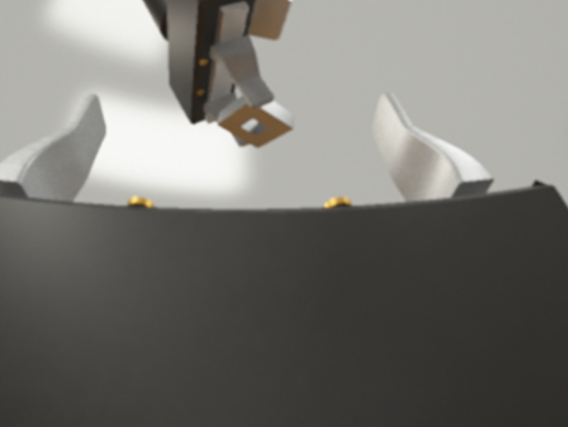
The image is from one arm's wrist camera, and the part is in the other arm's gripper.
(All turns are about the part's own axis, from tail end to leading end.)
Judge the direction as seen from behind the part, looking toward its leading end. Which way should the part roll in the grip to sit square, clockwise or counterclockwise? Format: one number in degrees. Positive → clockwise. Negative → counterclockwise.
+28.4
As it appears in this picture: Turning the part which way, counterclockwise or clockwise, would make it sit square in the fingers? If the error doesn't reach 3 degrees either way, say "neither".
Counterclockwise
